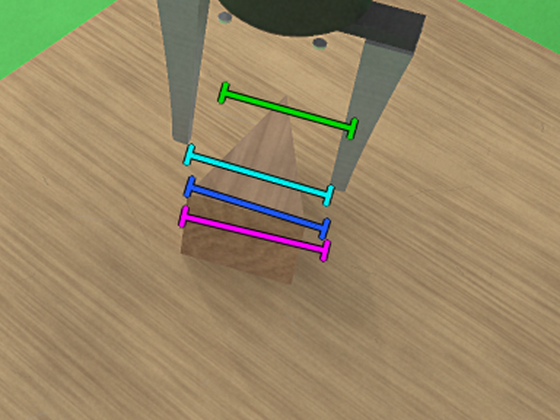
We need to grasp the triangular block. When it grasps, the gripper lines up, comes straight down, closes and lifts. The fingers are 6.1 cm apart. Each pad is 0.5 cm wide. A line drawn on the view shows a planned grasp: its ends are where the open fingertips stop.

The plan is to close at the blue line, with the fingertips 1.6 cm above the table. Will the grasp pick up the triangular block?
Yes
